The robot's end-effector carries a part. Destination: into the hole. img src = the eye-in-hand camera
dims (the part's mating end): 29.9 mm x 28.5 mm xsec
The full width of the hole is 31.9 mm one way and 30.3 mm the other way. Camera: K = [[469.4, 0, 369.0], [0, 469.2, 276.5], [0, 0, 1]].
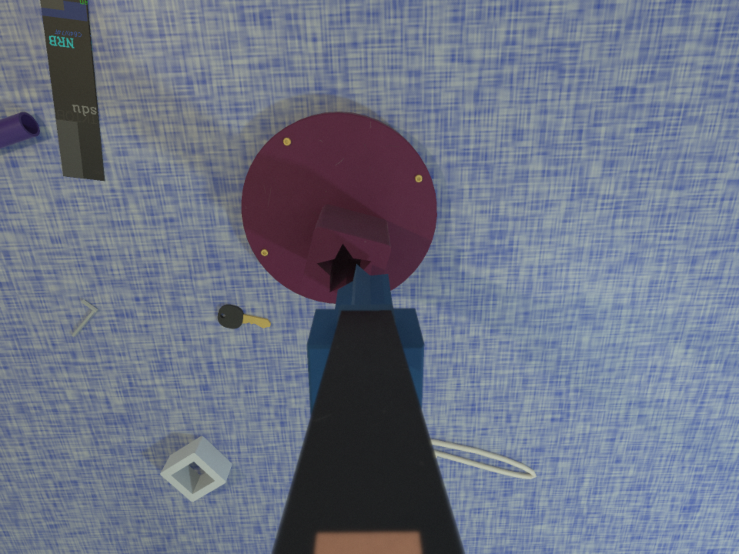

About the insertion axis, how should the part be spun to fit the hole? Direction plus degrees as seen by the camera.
CW 16°
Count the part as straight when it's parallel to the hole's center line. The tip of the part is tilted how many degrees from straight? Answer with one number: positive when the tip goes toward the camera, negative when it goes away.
-3°
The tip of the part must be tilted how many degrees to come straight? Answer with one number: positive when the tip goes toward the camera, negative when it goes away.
+3°
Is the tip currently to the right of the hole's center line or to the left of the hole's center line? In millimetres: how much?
13 mm right
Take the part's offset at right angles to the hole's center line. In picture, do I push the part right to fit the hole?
No
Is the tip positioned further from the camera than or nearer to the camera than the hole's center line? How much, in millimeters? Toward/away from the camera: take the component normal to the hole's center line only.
6 mm further
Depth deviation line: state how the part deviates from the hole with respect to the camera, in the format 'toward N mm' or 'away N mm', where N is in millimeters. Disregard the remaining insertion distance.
away 6 mm
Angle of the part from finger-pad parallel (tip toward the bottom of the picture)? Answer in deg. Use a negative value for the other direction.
0
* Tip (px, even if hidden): [365, 288]
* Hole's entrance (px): [344, 270]
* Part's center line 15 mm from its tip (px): [365, 298]
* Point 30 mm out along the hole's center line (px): [342, 291]
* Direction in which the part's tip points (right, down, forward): [-0.01, -0.33, 0.94]
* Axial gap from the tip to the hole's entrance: 10 mm
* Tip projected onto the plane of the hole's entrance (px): [365, 281]
